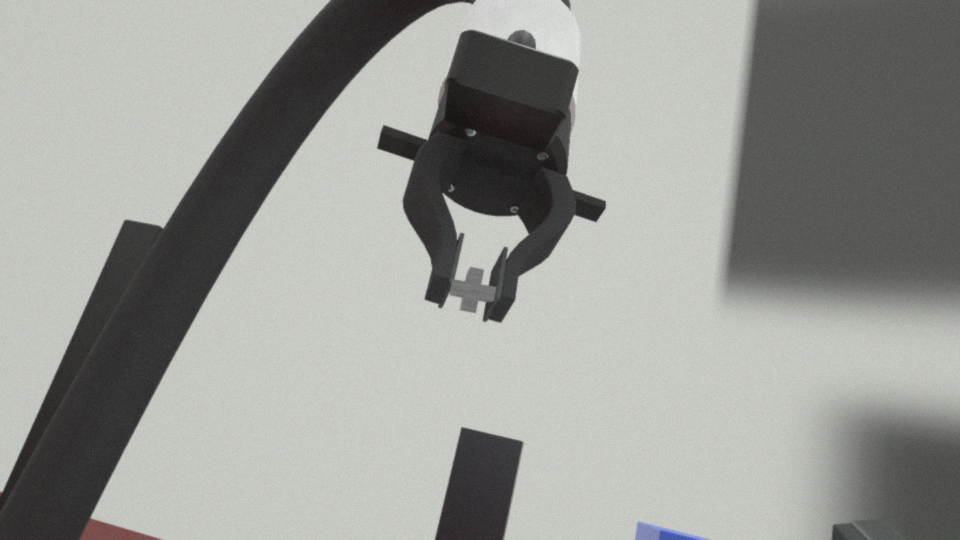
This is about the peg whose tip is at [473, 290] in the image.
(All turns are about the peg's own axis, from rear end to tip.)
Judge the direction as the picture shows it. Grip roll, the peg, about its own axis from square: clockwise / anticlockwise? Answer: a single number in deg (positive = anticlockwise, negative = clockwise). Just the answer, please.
6
